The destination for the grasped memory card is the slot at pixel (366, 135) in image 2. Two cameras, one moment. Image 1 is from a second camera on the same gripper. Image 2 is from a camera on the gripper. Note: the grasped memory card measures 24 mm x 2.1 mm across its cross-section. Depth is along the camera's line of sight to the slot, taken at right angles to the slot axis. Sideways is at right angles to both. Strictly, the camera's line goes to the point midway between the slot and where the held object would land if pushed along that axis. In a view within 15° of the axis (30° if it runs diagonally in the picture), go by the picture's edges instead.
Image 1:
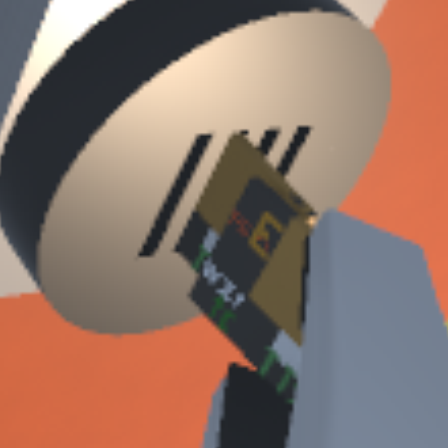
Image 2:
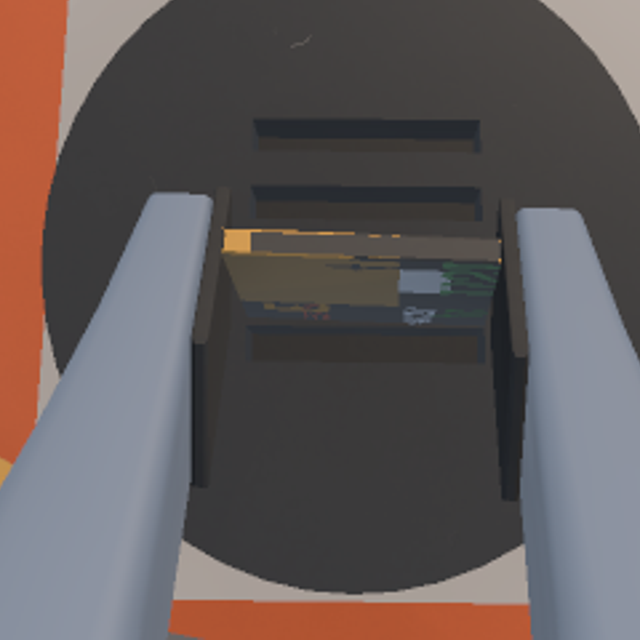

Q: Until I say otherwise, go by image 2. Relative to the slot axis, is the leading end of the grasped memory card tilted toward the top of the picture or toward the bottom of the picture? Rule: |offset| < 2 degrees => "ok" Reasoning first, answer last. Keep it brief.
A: Leading end at x=366, y=311
30 mm back along its center line: x=361, y=250
If it were straight, that would be at x=367, y=282
The difference has a component of 32.1 px toward the top of the picture
At about 12.12 px/mm, that's 32.1 / 12.12 = 2.6 mm
Its back end leans asin(2.6 / 30) = 5° that way, so its leading end points toward the bottom of the picture
Answer: Down
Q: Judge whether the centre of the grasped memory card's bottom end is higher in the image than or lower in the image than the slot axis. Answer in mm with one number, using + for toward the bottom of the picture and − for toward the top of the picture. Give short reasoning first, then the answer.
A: Leading end at x=366, y=311, slot at x=366, y=135
Gap along the axis ≈ 9.8 mm
Pushed straight in, it lands at x=365, y=318
Its miss has a component of 183.2 px toward the bottom of the picture
Scale that way ≈ 9.53 px/mm
Offset = 183.2 / 9.53 = 19.2 mm
Answer: 19.2
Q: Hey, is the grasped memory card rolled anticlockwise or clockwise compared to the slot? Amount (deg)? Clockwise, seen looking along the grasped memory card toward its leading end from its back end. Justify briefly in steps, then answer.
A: Across its leading end, its midline runs from x=248, y=306 to x=484, y=315
Matched to the slot, that would run from x=248, y=310 to x=484, y=312
So it's rolled about 2° clockwise
Answer: Clockwise, 2 degrees
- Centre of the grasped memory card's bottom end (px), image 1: x=221, y=237
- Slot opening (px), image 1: x=273, y=185
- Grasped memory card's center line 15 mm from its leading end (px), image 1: x=286, y=302
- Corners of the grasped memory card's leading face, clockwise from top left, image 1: x=249, y=177, x=258, y=175, x=196, y=293, x=186, y=295
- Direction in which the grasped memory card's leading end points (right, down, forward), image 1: [-0.66, -0.52, 0.54]
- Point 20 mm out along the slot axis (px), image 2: x=367, y=100
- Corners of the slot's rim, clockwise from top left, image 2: x=252, y=118, x=480, y=120, x=480, y=152, x=251, y=150
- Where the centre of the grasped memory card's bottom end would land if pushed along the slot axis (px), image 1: x=187, y=196
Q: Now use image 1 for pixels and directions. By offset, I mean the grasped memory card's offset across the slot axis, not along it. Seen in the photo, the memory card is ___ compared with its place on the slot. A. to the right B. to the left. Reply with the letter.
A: B
